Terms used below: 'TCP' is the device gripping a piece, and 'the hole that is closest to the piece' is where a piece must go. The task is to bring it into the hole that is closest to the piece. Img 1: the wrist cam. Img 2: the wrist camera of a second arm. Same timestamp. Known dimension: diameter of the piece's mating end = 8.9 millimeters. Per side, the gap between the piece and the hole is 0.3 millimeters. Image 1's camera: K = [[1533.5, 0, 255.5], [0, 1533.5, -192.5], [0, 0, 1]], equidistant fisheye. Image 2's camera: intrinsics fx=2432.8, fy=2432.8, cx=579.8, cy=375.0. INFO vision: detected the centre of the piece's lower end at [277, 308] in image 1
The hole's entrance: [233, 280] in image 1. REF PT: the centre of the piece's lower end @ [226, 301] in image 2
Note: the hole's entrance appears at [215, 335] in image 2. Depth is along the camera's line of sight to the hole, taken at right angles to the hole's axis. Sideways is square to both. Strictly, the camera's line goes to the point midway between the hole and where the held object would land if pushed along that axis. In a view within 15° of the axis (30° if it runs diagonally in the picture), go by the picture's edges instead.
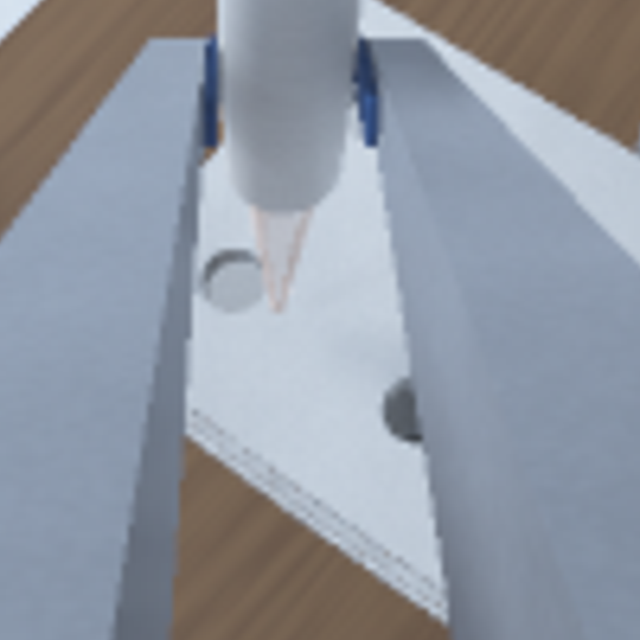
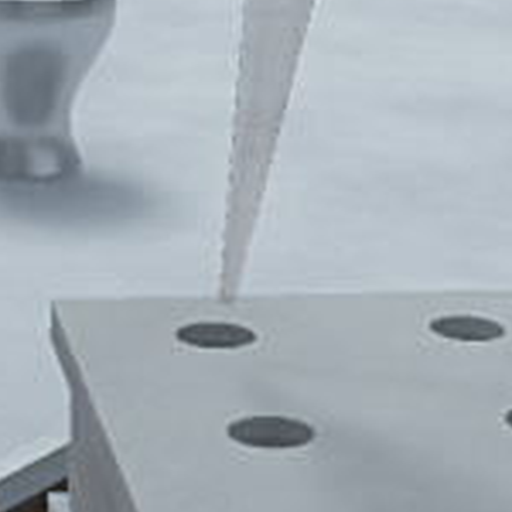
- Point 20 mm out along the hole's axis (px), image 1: [207, 227]
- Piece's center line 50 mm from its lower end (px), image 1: [283, 149]
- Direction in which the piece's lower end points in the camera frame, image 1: [0.00, 0.61, 0.79]
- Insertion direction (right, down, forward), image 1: [0.15, 0.60, 0.78]
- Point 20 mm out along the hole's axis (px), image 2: [221, 172]
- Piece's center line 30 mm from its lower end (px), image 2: [269, 53]
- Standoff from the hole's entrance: 7.6 mm
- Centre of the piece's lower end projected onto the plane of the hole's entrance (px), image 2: [223, 364]
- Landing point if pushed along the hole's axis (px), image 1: [285, 325]

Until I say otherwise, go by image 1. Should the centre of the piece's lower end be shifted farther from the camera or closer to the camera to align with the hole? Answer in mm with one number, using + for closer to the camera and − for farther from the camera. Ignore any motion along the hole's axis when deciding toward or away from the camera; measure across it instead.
-9.2

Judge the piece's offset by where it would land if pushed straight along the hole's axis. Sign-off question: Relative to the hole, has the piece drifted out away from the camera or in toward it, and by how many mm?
In toward the camera, 9.2 mm

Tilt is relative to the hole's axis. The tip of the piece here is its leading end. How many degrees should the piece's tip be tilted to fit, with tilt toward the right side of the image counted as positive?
8°

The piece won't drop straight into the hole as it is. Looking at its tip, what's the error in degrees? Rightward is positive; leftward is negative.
-8°

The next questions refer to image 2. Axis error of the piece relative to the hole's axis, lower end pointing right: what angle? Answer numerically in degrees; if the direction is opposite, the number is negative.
-7

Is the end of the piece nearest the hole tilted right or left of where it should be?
left
